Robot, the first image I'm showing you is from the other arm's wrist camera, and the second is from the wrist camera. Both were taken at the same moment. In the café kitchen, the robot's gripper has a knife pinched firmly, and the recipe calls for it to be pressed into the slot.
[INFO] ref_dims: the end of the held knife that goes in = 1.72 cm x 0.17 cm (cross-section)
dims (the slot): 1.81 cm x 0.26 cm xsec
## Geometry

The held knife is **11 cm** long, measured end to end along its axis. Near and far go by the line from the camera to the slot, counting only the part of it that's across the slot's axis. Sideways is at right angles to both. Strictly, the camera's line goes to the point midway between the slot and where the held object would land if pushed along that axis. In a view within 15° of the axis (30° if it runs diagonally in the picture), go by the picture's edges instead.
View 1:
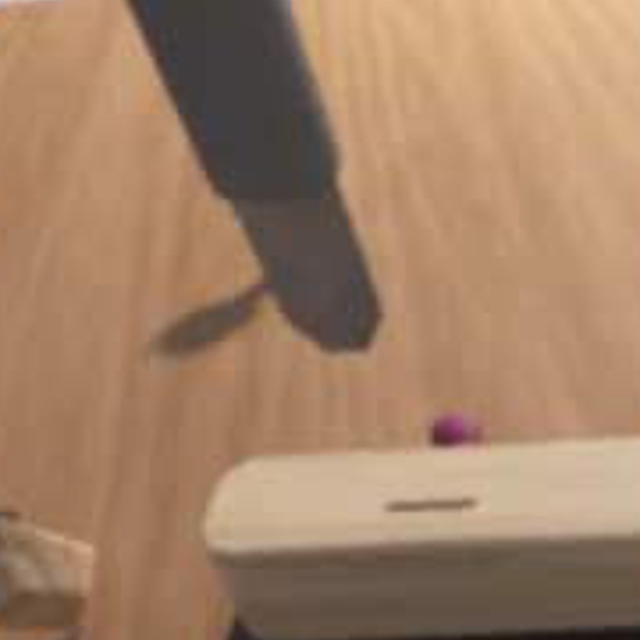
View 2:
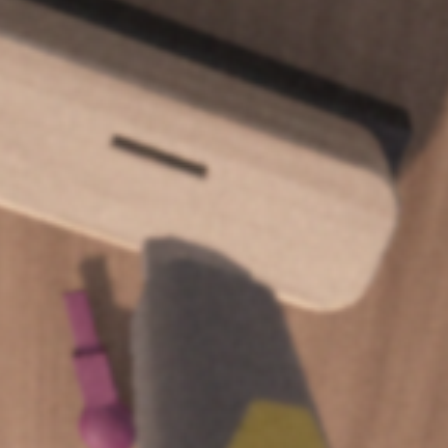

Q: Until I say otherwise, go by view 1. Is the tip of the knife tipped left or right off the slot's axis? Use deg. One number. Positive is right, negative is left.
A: 2
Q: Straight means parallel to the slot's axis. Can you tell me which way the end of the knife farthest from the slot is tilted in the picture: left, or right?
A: Left
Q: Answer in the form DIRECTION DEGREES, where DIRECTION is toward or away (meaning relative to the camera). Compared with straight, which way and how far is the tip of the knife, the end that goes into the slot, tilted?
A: away 6
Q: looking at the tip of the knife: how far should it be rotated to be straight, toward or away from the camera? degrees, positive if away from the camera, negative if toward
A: -6°
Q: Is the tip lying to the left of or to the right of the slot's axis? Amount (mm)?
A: 5.3 mm left
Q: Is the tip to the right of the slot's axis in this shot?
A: no
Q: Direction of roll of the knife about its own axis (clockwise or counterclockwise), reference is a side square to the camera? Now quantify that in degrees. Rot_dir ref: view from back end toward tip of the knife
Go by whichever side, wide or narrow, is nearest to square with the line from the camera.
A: 21 deg clockwise
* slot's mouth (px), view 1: (430, 505)
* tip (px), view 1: (348, 350)
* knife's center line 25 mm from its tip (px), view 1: (300, 228)
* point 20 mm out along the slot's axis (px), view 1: (405, 425)
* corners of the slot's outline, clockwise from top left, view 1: (386, 503), (476, 498), (474, 507), (384, 512)
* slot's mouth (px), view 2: (160, 156)
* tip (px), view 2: (193, 244)
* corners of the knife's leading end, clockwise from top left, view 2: (172, 235), (216, 249), (214, 254), (170, 240)
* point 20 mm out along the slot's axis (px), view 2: (160, 195)
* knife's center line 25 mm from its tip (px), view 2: (203, 295)
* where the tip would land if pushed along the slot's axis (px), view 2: (190, 166)
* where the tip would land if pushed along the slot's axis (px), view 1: (402, 507)
